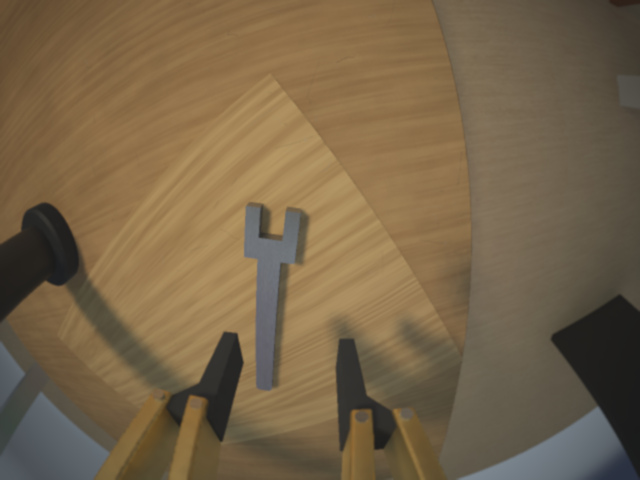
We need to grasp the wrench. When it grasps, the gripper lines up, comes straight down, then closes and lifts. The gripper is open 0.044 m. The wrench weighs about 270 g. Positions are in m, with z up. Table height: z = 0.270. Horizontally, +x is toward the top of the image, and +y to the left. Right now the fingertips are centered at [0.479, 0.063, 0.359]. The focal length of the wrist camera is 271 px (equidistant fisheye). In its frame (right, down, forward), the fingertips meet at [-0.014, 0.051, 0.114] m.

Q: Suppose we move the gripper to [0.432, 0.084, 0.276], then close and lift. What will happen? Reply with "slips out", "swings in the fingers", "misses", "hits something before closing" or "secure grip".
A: secure grip

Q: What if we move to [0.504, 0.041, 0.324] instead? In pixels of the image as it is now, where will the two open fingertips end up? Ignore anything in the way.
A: [292, 265] and [379, 268]

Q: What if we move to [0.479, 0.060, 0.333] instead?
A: [259, 314] and [342, 318]

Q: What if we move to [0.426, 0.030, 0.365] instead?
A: [315, 418] and [391, 416]

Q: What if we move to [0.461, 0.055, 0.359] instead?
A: [264, 374] and [353, 377]
